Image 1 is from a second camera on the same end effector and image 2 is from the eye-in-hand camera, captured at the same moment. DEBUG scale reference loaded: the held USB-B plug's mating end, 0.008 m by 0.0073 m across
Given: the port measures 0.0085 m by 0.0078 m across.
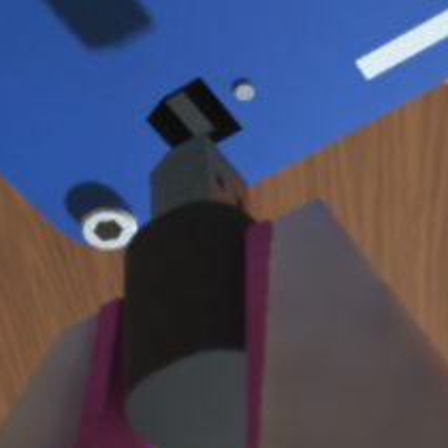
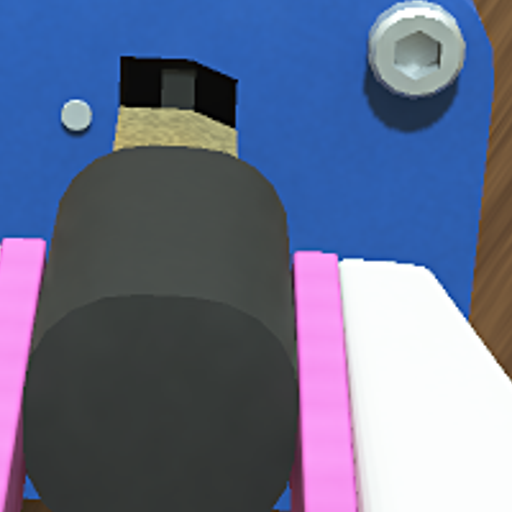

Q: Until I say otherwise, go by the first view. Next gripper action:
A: It's lined up and straight, so slide it straight in.
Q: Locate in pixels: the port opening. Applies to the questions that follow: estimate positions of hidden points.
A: (191, 120)
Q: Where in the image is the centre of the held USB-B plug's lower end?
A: (195, 172)
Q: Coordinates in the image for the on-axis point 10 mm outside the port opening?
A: (196, 180)
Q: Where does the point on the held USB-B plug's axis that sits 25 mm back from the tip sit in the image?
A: (211, 365)
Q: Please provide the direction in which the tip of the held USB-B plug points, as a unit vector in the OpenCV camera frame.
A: [-0.08, -0.60, 0.80]
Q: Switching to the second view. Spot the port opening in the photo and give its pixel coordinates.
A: (176, 118)
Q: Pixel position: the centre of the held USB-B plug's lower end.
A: (176, 167)
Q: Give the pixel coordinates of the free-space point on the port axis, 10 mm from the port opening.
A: (173, 180)
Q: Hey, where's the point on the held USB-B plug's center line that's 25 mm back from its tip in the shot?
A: (163, 372)
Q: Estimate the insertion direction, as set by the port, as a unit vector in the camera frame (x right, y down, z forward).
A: [0.01, -0.33, 0.94]
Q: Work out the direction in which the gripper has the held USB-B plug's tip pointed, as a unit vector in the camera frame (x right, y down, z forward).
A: [0.01, -0.33, 0.94]
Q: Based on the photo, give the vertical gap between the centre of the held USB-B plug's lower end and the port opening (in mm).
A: 8.4 mm
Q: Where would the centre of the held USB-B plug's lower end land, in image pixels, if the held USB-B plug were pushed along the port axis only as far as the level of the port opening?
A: (179, 116)
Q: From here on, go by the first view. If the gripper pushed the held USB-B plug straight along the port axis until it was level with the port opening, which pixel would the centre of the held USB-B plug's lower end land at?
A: (191, 122)
